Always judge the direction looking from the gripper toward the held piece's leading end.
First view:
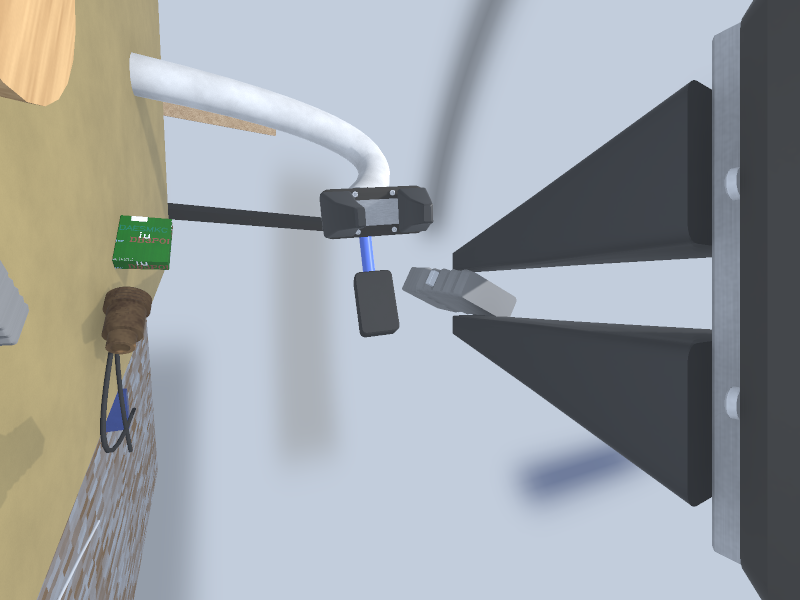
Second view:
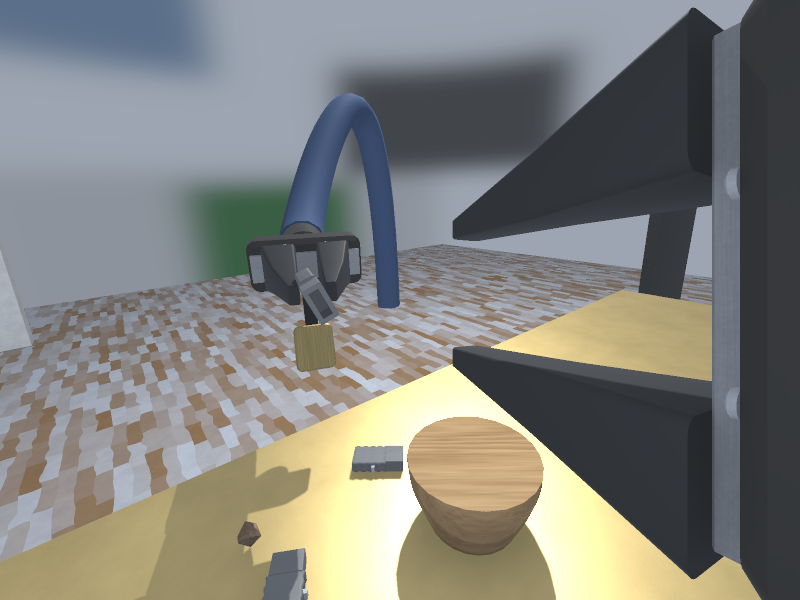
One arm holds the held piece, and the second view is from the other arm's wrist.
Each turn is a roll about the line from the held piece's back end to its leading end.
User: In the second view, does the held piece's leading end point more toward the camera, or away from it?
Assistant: Toward
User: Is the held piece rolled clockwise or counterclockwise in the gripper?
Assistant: Clockwise
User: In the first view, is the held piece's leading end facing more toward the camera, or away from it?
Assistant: Away
